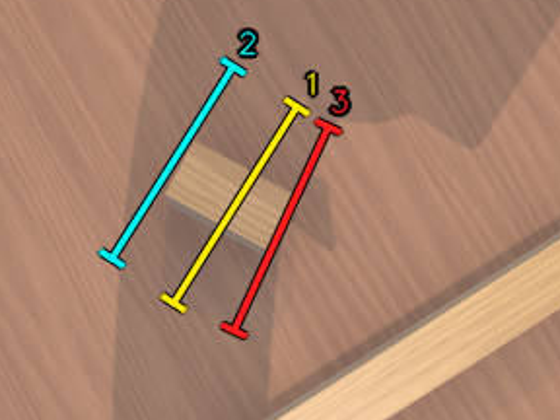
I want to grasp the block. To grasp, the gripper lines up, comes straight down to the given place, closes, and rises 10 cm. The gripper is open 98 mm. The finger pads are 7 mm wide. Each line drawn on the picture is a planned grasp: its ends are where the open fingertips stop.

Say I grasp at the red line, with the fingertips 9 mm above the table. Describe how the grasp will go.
It's held firmly, and lifts cleanly.
